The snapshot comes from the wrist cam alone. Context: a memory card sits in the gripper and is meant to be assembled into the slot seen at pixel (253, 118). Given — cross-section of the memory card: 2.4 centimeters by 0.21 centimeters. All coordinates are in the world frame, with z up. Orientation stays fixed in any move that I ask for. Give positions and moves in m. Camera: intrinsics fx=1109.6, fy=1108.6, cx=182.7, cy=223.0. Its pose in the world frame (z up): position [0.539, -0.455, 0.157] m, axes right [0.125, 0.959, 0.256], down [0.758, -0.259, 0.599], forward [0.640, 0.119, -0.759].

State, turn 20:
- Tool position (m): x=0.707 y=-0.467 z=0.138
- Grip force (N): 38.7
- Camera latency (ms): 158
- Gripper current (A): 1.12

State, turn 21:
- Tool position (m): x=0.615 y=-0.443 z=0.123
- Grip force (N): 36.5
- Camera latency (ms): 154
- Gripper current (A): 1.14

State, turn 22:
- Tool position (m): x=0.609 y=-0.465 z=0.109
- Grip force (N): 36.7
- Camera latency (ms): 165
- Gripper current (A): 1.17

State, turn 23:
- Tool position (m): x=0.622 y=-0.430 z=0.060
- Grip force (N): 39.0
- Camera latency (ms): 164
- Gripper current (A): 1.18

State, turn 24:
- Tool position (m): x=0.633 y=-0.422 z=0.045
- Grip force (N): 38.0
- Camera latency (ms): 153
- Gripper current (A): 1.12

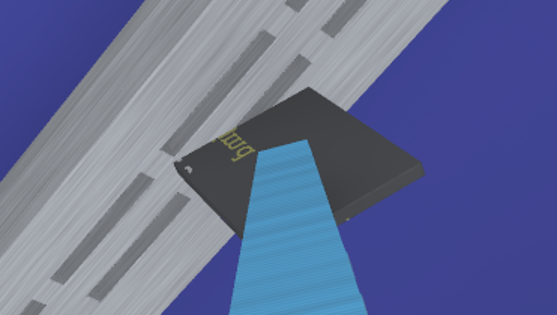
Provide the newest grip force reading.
38.0 N

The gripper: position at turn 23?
x=0.622 y=-0.430 z=0.060

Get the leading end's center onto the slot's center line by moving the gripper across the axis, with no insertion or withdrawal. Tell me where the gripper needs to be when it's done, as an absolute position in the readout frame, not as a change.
x=0.636 y=-0.419 z=0.045
